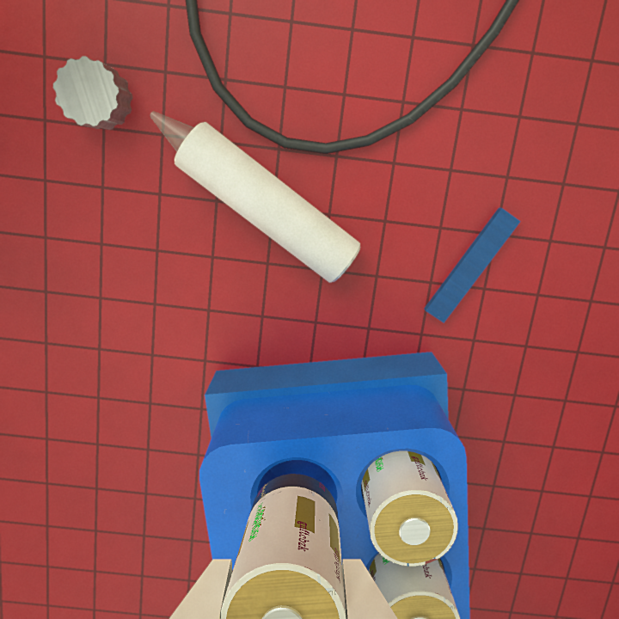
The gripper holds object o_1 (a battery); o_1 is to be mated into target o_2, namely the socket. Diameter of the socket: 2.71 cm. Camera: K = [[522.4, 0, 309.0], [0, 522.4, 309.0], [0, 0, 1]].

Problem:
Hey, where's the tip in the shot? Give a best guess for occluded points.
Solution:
(294, 515)

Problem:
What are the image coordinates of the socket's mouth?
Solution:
(296, 499)

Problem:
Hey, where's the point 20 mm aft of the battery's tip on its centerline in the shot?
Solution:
(290, 550)

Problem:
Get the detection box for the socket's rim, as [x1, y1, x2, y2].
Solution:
[256, 463, 337, 534]

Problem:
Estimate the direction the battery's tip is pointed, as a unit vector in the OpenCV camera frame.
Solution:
[0.02, -0.05, 1.00]

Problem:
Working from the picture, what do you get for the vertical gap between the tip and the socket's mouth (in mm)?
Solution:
16.6 mm

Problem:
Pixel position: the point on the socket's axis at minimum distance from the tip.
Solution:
(295, 532)

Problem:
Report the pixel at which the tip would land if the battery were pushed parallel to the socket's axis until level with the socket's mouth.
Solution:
(295, 484)

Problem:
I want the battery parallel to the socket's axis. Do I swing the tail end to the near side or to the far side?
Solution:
far side

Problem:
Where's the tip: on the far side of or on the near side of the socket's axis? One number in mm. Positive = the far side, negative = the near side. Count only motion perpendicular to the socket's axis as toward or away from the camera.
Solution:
-5.7

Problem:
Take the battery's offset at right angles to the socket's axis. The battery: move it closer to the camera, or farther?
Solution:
Farther

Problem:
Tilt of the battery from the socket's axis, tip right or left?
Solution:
right

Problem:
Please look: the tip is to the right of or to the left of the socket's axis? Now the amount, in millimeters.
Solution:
left, 0.6 mm

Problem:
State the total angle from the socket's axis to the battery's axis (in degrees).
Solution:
11.2°

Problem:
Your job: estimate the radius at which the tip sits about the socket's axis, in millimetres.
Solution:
5.7 mm
